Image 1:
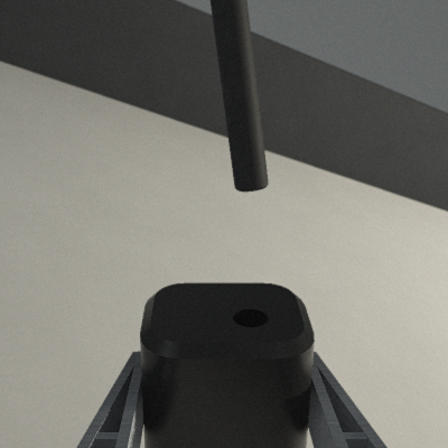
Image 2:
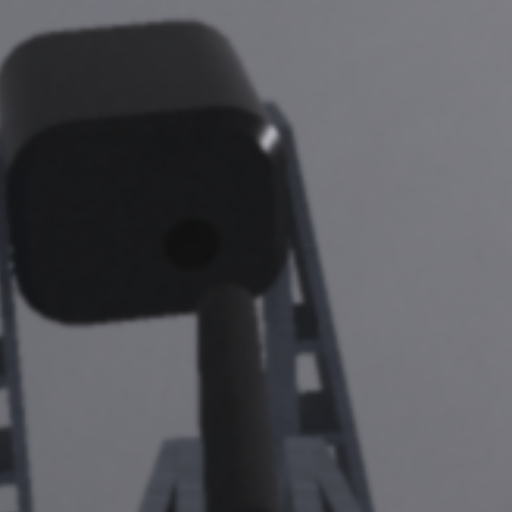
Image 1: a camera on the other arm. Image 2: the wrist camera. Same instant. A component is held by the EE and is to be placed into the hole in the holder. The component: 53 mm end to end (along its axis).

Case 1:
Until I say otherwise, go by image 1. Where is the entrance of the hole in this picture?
(250,317)
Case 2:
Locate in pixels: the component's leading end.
(251,188)
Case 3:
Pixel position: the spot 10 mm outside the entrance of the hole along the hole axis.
(252,262)
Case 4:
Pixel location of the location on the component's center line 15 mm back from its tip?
(240,93)
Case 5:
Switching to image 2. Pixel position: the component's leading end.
(226,310)
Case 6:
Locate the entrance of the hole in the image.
(191,244)
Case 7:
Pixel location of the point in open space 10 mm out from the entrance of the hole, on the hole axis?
(208,293)
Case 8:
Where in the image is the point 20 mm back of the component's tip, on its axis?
(234,417)
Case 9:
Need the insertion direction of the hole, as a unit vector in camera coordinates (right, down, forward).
[-0.13, -0.32, 0.94]
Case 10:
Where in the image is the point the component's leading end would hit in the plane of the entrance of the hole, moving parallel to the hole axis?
(189,205)
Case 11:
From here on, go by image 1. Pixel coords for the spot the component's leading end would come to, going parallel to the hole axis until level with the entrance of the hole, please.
(248,304)
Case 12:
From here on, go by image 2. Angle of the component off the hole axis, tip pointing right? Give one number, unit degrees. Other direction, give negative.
6
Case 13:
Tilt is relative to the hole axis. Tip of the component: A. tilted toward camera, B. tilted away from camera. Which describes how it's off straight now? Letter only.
B
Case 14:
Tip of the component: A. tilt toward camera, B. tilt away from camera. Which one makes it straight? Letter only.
A
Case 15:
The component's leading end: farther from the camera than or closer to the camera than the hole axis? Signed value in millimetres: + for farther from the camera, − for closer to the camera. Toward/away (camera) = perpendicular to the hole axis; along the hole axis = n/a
-4.2
